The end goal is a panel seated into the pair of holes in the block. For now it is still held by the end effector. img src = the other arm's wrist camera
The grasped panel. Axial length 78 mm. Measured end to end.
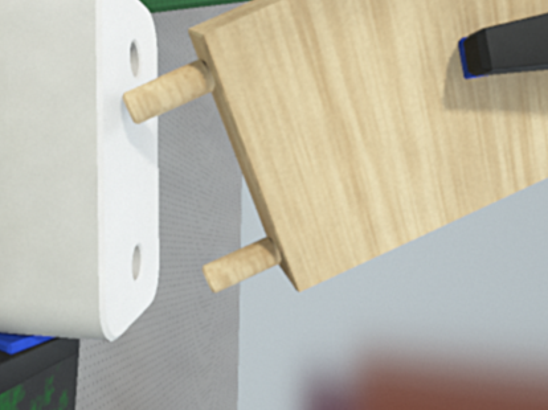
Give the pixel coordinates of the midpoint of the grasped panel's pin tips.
(170, 202)

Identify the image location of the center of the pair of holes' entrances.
(137, 161)

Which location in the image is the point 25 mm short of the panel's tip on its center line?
(288, 148)

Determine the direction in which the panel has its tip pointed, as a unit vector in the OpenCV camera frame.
[-0.91, 0.41, -0.03]

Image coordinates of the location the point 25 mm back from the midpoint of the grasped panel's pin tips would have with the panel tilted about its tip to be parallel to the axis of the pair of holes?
(305, 203)

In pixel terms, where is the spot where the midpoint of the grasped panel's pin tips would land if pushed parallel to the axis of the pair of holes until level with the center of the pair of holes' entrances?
(136, 201)

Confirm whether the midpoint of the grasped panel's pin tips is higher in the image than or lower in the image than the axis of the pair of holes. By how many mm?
7.8 mm lower

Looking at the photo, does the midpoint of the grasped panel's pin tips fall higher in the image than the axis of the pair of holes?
No

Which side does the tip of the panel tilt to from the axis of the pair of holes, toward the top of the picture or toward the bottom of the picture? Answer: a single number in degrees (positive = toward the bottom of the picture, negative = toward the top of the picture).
+24.5

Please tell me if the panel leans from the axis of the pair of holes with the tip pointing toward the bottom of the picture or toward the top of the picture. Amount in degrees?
24.5° down

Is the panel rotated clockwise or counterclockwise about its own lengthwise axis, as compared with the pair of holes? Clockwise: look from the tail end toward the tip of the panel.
Counterclockwise

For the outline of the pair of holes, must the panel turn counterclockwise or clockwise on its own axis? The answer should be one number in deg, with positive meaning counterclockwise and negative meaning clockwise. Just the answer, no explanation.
-23.8

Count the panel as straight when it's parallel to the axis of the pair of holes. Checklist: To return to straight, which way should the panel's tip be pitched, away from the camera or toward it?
The tip should be pitched 13.7° away from the camera.

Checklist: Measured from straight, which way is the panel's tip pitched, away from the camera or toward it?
The tip is pitched 13.7° toward the camera.

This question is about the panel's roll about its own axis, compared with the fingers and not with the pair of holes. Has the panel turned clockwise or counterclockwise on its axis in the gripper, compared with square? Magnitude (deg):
23.8° counterclockwise
